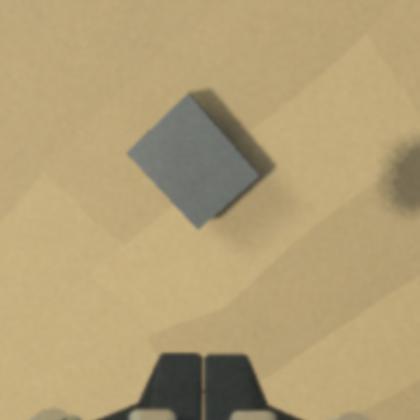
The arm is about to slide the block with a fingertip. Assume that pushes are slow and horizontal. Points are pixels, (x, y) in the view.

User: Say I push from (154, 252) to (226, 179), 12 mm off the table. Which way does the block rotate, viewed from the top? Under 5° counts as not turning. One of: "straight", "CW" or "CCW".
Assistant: CCW
